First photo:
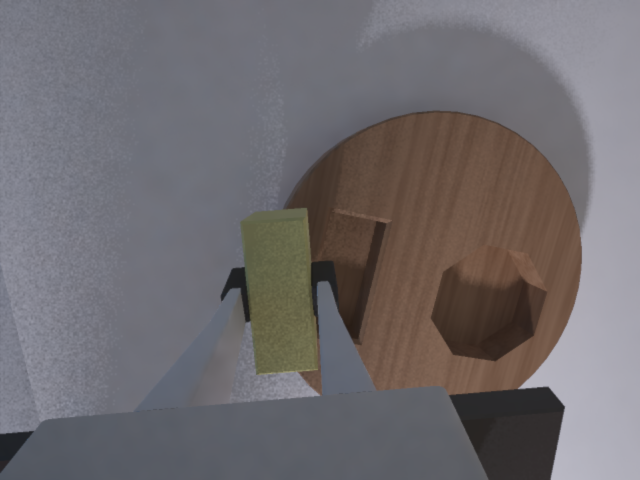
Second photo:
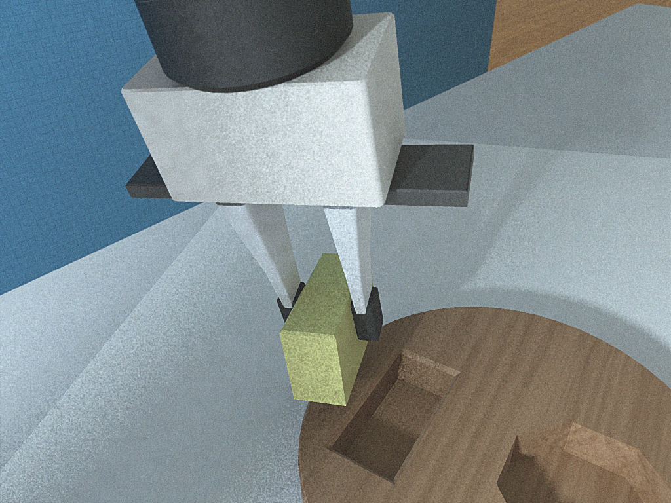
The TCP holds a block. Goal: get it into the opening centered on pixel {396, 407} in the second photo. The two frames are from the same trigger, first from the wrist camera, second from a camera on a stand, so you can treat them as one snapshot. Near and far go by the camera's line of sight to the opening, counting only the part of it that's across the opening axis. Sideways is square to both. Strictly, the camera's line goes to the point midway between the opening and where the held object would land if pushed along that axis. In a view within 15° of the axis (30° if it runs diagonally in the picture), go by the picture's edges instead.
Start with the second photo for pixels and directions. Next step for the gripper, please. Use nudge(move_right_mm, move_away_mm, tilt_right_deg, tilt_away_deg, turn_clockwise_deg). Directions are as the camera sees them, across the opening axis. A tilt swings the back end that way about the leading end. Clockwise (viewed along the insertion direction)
nudge(24.9, -16.2, 5, -3, 17)
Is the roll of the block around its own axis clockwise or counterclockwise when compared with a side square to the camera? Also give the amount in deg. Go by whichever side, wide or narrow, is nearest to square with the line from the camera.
Clockwise, 22°
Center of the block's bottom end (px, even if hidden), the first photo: (287,271)
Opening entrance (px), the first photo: (345,278)
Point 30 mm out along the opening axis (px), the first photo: (359,300)
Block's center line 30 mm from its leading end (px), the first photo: (281,293)
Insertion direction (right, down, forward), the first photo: [-0.13, -0.16, 0.98]
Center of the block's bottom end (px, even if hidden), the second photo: (338,356)
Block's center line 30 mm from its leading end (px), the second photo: (330,302)
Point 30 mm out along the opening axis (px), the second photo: (399,356)
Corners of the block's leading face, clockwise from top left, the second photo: (333,316), (373,320), (344,405), (297,399)
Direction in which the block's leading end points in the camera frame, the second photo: [0.11, 0.84, 0.54]
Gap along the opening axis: 13 mm
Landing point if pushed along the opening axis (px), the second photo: (339,377)
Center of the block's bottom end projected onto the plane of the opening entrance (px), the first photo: (286,264)
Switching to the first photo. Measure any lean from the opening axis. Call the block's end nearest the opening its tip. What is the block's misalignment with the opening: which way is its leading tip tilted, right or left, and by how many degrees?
Right, 5 degrees
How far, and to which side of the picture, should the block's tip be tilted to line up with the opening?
5° to the left
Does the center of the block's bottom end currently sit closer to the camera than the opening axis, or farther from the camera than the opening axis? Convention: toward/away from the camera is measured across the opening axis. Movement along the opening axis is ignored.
Closer
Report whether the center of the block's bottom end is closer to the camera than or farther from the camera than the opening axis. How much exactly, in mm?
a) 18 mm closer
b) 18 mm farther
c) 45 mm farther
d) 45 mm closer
a
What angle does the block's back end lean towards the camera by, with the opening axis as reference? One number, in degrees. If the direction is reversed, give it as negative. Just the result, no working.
3
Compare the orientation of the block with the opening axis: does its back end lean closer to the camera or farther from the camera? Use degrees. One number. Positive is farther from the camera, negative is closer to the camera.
-3
